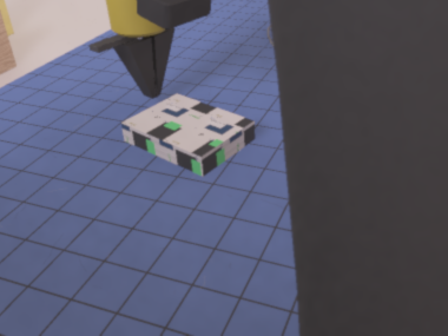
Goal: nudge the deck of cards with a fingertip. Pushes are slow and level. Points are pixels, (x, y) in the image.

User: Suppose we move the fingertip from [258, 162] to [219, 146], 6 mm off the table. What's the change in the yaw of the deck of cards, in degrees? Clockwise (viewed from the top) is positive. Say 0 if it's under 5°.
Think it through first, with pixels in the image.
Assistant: In the image, it goes mostly left.
The center of mass is at [188, 131].
The push's line passes through the center of mass.
Pushing left, through the center of mass, slides it with almost no turn.
Answer: 0
